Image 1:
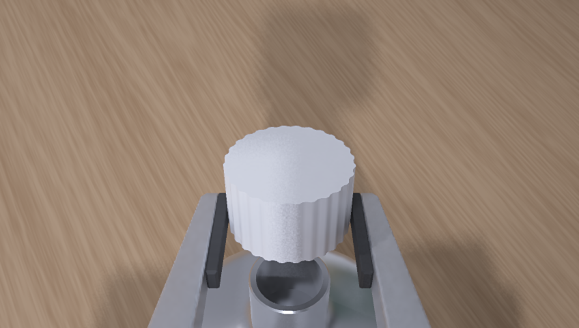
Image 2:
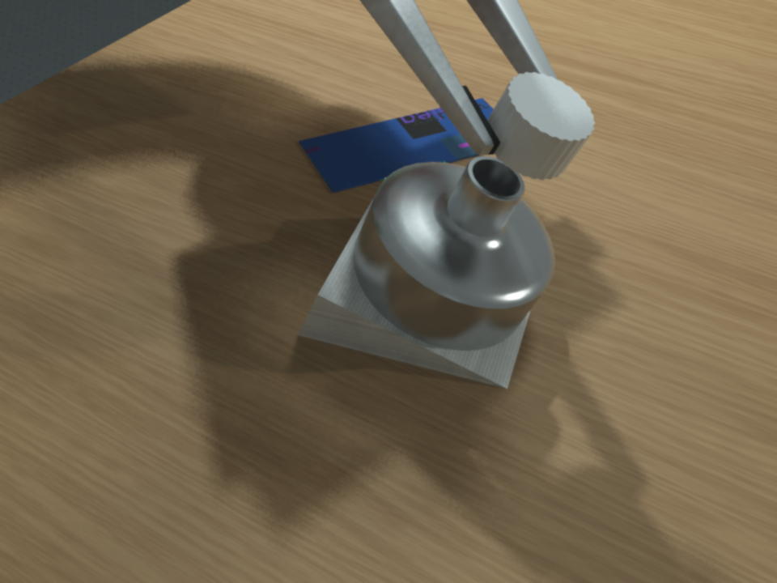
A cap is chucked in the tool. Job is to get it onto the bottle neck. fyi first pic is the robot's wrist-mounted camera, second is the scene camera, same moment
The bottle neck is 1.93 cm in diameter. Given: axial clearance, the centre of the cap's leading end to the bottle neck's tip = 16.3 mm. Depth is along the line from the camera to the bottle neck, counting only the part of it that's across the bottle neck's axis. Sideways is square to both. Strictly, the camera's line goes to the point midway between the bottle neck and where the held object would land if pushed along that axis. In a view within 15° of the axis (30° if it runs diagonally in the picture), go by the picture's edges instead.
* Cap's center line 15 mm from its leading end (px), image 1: (289, 162)
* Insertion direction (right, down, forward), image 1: [0.00, 0.76, 0.64]
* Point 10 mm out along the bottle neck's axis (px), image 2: (510, 153)
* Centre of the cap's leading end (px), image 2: (525, 145)

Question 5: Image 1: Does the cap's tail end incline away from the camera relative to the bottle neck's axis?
Yes

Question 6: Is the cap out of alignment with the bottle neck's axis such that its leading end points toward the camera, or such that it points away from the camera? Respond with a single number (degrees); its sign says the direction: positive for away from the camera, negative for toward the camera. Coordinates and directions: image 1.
-3.4
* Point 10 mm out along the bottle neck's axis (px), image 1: (289, 249)
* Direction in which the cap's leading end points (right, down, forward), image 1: [0.00, 0.80, 0.60]
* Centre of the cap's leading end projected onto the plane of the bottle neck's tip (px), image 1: (289, 264)

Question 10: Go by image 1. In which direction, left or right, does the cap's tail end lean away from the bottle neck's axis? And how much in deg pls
Left, 0.3°
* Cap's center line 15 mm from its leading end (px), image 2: (551, 106)
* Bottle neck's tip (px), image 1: (289, 277)
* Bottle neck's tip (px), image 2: (496, 177)
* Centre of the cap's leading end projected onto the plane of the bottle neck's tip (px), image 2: (502, 185)
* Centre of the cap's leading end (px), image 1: (289, 217)

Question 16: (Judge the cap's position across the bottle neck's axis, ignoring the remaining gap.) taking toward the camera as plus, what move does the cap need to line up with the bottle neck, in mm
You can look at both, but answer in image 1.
+3.6 mm
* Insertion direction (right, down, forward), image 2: [-0.31, 0.61, 0.72]

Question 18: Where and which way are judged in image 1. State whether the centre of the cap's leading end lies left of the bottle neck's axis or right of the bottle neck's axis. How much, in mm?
Left, 0.1 mm
